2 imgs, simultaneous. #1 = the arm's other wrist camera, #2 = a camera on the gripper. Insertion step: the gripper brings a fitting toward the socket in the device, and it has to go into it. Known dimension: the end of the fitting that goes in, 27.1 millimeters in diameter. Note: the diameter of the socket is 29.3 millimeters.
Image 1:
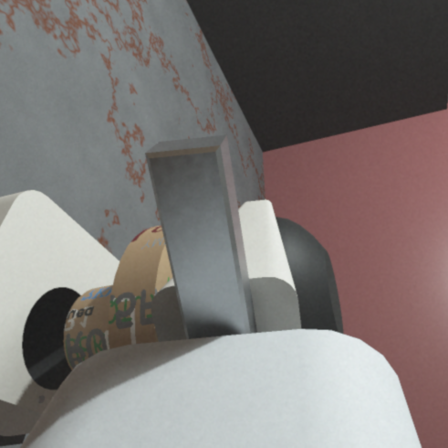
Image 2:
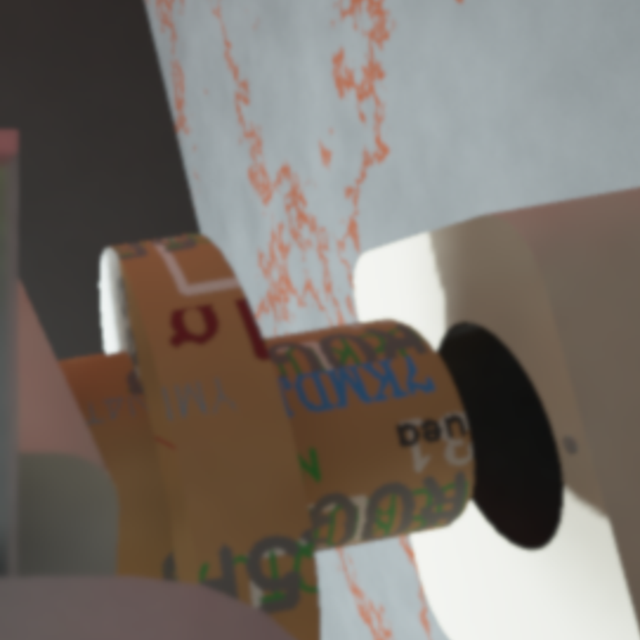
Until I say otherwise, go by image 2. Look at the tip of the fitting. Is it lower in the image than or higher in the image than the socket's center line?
higher
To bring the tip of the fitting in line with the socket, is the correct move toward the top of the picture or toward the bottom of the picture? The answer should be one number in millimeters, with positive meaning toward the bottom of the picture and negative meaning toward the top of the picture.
3.4
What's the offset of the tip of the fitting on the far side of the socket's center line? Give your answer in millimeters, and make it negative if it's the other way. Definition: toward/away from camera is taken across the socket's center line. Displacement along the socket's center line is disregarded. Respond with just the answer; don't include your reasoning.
0.1
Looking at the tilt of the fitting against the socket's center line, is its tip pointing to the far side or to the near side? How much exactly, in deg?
0.4° to the far side
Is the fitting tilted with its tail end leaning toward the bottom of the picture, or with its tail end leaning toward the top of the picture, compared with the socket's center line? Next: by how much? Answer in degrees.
0.6° up
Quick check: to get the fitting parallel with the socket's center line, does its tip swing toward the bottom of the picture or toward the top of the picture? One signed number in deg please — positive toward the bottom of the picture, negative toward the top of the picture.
-0.6
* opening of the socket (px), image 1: (61, 335)
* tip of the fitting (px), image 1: (94, 333)
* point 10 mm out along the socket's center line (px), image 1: (91, 330)
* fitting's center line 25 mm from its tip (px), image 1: (168, 321)
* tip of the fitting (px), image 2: (418, 418)
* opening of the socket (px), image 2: (491, 433)
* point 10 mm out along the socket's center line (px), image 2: (416, 447)
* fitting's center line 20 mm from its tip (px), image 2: (269, 445)
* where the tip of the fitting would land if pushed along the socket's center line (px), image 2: (482, 407)
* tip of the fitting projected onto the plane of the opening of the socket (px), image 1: (69, 337)
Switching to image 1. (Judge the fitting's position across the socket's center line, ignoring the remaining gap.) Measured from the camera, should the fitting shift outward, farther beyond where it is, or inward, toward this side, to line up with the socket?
Inward
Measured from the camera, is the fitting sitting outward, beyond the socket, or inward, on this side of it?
Outward
